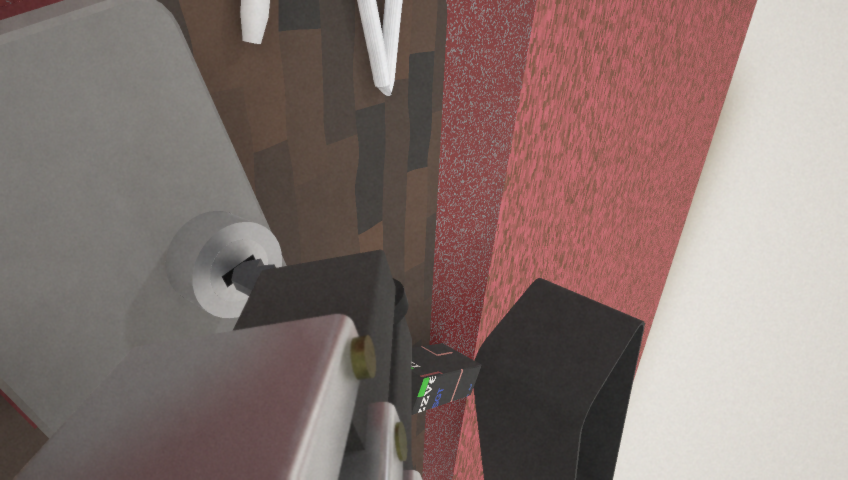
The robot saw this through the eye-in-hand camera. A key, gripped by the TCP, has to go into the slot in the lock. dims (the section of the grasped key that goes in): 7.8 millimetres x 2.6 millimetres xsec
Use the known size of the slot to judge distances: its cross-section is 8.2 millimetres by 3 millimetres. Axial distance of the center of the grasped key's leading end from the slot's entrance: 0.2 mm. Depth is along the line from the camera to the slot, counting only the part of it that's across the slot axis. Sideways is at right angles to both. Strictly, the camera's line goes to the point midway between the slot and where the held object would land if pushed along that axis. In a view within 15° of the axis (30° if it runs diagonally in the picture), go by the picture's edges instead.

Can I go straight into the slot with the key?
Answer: Yes. It's lined up and straight, so push it straight in.
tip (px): [240, 269]
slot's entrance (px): [240, 270]
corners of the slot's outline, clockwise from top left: [221, 276], [252, 253], [258, 264], [227, 287]
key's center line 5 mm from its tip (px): [254, 276]
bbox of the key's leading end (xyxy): [234, 262, 247, 277]
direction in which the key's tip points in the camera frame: [-0.76, -0.23, 0.61]
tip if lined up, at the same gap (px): [240, 270]
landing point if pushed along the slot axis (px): [240, 269]
